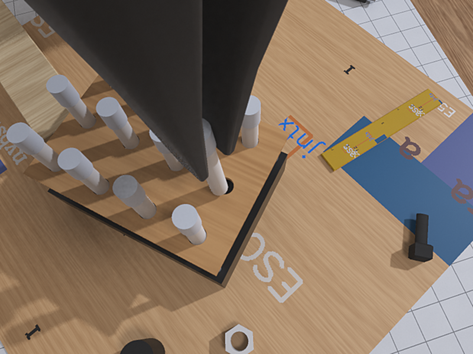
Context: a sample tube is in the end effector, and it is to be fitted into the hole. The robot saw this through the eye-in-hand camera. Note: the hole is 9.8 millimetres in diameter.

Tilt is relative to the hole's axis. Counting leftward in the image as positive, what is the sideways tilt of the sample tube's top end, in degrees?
3°
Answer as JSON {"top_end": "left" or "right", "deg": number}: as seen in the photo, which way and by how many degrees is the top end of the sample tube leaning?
{"top_end": "left", "deg": 3}
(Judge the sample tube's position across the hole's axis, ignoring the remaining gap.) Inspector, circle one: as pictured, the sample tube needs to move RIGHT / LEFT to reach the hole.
Right
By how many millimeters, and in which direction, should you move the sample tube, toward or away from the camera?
1.4 mm away from the camera
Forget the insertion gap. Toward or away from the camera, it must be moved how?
Away from the camera
